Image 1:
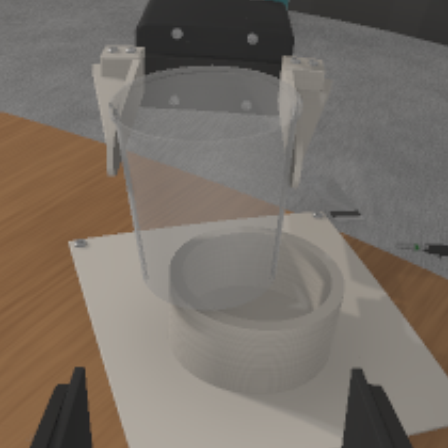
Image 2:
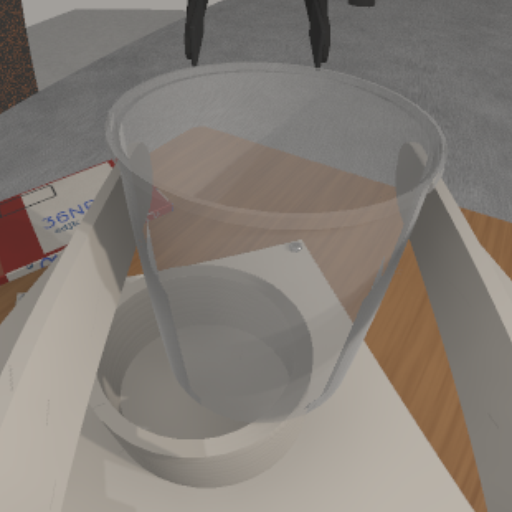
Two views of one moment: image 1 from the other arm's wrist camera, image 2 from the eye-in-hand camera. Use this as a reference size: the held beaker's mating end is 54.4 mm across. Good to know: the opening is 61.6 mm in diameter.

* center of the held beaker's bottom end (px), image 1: [209, 266]
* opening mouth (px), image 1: [257, 273]
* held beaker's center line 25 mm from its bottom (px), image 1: [208, 215]
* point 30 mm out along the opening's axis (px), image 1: [265, 211]
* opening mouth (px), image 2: [192, 347]
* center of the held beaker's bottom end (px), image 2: [259, 342]
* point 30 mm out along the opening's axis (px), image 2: [177, 284]
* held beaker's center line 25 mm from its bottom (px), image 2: [263, 287]
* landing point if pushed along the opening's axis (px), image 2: [259, 346]
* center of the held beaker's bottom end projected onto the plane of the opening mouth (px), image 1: [208, 271]
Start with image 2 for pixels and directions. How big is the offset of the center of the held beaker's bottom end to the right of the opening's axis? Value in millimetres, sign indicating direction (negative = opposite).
19.9
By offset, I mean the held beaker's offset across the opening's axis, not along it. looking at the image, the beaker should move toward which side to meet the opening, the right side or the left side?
the left side
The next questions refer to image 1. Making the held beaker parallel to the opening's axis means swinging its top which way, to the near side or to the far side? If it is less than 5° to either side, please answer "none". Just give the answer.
none
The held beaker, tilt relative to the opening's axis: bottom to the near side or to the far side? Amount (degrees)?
far side, 2.3°
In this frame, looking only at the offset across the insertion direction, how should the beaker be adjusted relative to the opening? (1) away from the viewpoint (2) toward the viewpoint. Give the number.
1
